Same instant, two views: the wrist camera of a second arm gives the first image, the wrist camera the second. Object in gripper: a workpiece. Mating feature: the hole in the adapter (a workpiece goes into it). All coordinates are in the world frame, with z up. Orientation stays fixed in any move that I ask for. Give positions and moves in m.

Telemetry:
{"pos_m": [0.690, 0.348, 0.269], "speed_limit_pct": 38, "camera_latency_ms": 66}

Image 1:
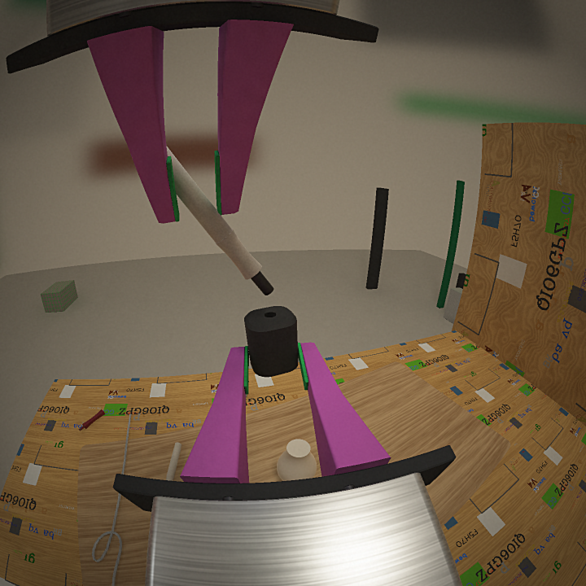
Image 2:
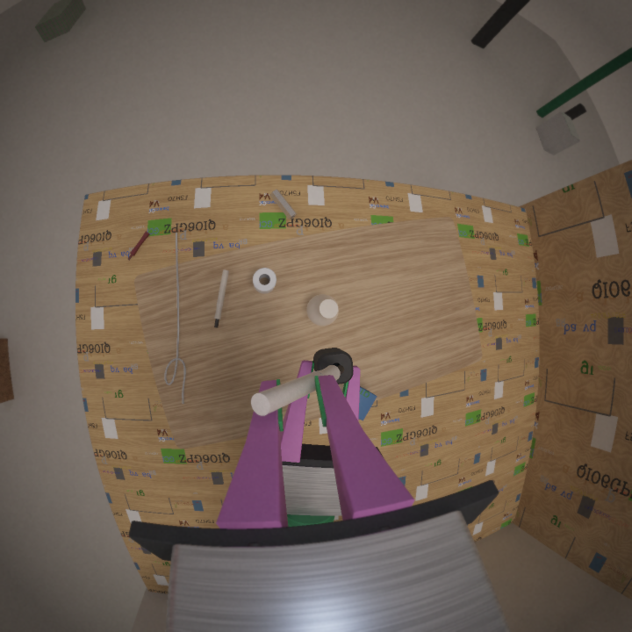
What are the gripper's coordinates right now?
[0.690, 0.348, 0.269]

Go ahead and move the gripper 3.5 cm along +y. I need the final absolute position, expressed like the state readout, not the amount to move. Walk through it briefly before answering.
Now at [0.690, 0.348, 0.269]
Move by [0.000, 0.035, 0.000]
x: 0.690 + 0.000 = 0.690
y: 0.348 + 0.035 = 0.383
z: 0.269 + 0.000 = 0.269
Final answer: [0.690, 0.383, 0.269]
